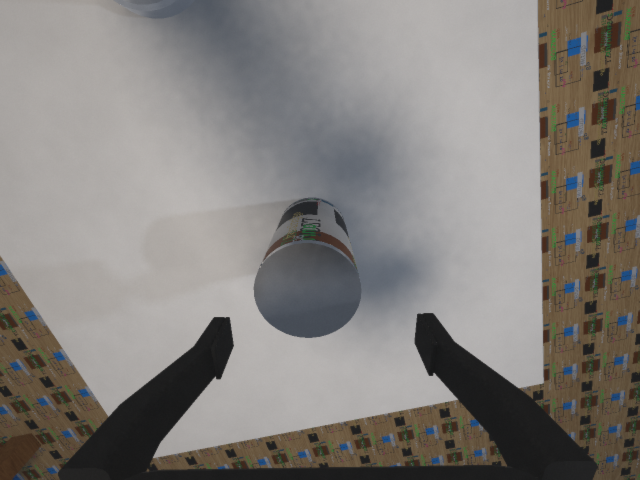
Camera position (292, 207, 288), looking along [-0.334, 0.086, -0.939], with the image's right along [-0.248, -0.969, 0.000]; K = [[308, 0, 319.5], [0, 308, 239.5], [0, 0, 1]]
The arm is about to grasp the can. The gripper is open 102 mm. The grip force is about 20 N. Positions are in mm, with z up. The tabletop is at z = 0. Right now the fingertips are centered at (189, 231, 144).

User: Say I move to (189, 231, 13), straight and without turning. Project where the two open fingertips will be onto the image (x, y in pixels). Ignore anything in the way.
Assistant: (268, 246) and (375, 244)

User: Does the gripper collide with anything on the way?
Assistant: Yes.

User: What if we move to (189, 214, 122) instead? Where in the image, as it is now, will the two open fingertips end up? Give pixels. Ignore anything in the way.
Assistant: (268, 303) and (433, 300)
